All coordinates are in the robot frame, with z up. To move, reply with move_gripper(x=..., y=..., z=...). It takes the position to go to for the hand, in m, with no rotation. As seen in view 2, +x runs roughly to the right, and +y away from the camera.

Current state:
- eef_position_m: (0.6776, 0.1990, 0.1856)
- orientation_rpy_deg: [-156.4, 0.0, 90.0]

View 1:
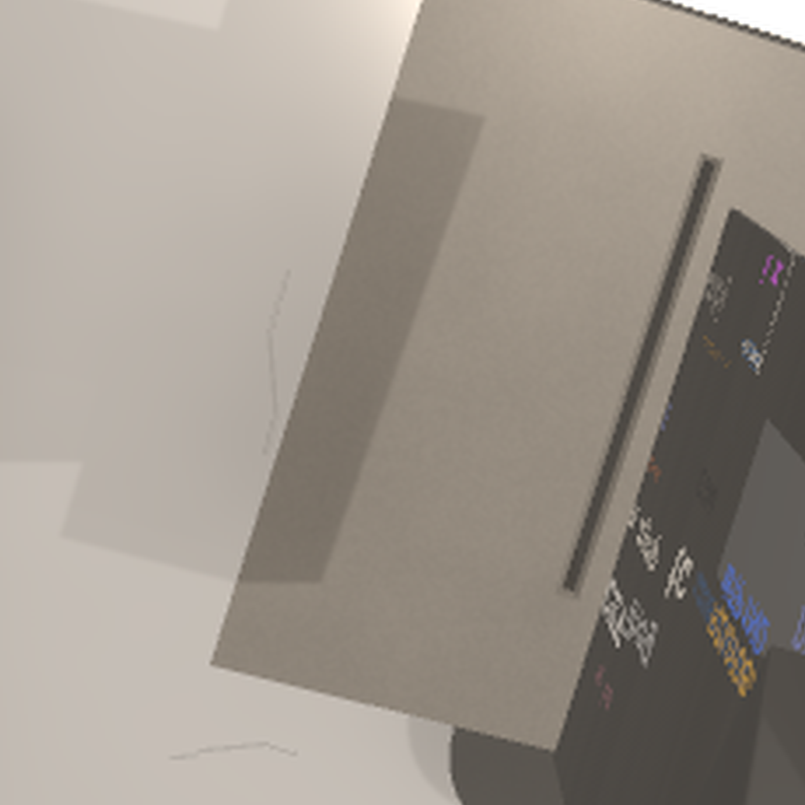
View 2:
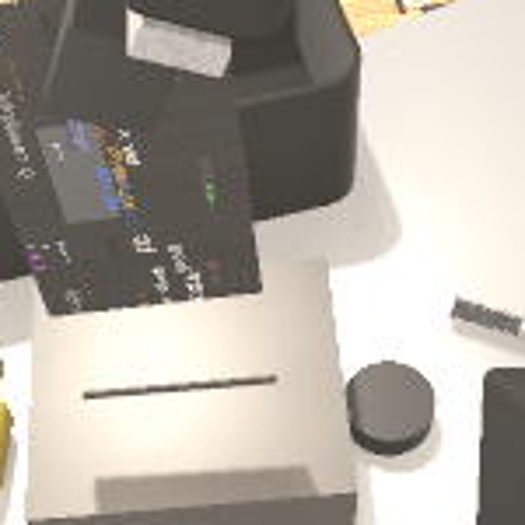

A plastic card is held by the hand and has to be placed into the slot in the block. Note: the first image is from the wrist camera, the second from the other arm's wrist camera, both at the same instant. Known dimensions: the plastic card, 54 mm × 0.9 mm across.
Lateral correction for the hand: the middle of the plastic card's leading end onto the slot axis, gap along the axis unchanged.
move_gripper(x=0.6789, y=0.1991, z=0.1856)
